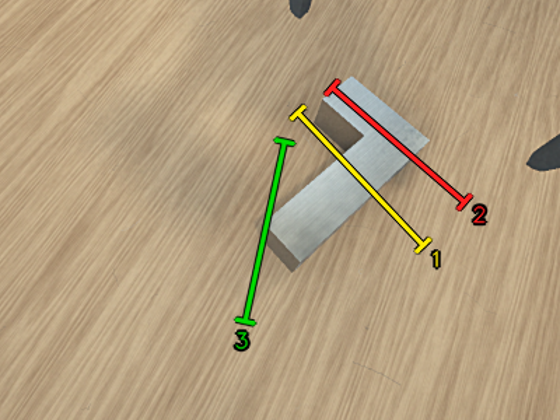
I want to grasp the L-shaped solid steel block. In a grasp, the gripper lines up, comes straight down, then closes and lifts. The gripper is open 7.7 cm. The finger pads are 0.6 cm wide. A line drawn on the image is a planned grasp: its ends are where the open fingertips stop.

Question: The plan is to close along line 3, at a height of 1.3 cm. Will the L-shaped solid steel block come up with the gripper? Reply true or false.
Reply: false
